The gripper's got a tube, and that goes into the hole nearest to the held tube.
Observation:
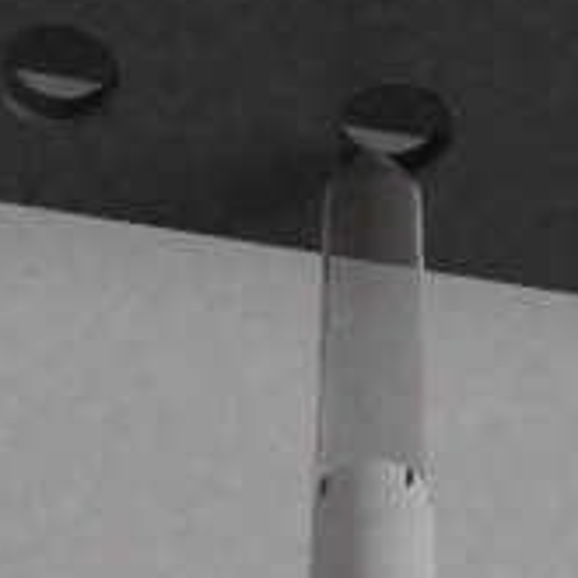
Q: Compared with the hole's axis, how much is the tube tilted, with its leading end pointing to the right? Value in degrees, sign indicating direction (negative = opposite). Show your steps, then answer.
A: Leading end at (372, 159)
50 mm back along its center line: (371, 518)
If it were straight, that would be at (380, 529)
The difference has a component of 8.1 px to the left
At about 14.23 px/mm, that's 8.1 / 14.23 = 0.6 mm
Its rear end leans asin(0.6 / 50) = 1° that way, so its leading end points to the right
Answer: 1

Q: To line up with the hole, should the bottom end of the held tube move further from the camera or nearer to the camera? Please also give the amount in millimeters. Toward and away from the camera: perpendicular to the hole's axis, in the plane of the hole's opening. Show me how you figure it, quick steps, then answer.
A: Leading end at (372, 159), hole at (392, 132)
Gap along the axis ≈ 0.2 mm
Pushed straight in, it lands at (372, 158)
Its miss has a component of 24.7 px further from the camera
Scale that way ≈ 9.64 px/mm
Offset = 24.7 / 9.64 = 2.6 mm
Answer: nearer, 2.6 mm

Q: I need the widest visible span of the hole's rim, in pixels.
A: 108 px

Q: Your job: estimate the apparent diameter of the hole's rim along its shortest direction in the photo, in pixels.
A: 92 px

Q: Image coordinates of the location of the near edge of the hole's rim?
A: (391, 85)

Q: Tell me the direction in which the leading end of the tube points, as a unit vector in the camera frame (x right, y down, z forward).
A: [-0.01, -0.56, 0.83]

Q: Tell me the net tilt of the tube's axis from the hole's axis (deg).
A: 1°
